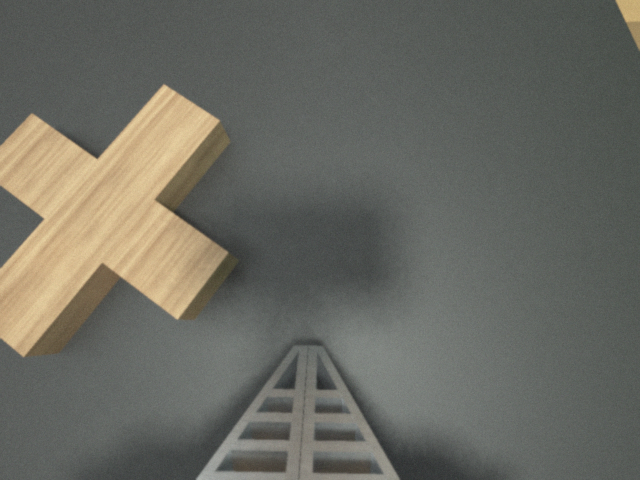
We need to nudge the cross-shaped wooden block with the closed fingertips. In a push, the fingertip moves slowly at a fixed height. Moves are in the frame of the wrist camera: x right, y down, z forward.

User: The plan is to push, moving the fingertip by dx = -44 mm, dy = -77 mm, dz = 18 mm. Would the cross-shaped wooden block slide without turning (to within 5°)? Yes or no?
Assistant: No

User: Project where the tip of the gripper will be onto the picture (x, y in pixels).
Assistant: [188, 132]

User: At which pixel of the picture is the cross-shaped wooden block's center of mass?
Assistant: [112, 215]
